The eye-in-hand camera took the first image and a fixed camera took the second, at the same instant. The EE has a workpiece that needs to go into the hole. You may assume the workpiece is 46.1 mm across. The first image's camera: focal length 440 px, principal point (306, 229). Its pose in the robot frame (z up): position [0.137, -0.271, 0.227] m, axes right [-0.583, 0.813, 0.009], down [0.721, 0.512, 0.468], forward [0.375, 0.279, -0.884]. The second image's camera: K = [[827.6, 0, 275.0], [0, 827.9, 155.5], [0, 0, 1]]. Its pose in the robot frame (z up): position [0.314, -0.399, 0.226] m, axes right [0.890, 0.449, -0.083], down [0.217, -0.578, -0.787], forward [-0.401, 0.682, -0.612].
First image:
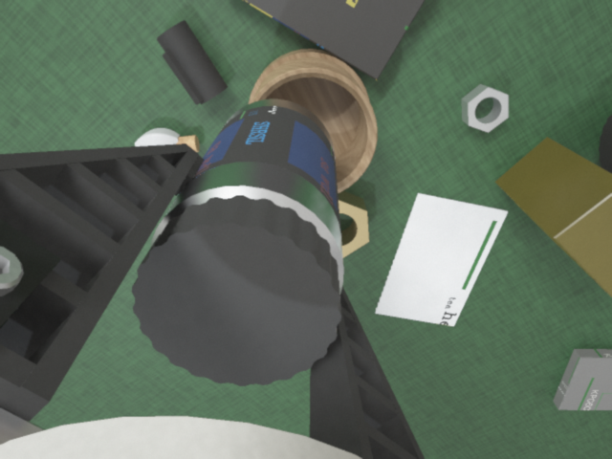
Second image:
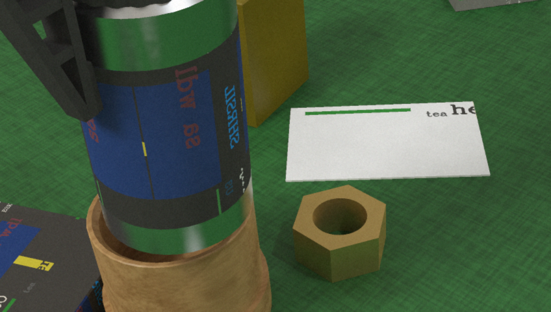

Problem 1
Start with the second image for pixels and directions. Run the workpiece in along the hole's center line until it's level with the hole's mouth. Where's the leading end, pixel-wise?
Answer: (184, 232)
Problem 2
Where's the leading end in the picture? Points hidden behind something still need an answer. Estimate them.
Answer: (179, 204)
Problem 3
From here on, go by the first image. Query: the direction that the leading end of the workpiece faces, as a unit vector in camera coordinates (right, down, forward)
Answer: [0.03, -0.50, 0.87]
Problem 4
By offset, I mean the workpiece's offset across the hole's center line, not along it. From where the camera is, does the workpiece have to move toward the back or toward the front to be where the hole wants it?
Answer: front
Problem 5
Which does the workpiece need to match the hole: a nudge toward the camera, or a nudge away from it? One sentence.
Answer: It needs a nudge toward the camera.
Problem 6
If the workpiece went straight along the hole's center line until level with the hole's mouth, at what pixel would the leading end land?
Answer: (277, 148)
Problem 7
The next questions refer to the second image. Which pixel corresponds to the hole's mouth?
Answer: (169, 206)
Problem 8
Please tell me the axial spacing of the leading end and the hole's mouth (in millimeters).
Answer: 11.7 mm
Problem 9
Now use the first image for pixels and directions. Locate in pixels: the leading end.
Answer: (276, 157)
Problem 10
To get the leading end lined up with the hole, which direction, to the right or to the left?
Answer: Right
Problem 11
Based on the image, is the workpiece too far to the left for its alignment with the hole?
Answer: Yes
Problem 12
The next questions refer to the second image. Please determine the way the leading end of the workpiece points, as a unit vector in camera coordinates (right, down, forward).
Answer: [0.05, 0.77, 0.64]
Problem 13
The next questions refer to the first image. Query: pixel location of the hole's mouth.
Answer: (310, 138)
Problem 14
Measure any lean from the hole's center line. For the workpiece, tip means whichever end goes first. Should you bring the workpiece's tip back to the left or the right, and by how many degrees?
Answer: The left, 2°
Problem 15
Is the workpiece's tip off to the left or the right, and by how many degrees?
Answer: The right, 2°
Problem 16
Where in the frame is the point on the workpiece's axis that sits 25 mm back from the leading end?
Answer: (269, 182)
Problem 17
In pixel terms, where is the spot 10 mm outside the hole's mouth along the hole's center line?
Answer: (310, 145)
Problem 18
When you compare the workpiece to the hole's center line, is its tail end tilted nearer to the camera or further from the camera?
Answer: Further
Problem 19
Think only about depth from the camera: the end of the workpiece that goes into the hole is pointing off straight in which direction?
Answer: Toward the camera
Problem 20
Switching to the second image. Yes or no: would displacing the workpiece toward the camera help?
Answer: No
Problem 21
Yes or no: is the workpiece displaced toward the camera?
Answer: Yes
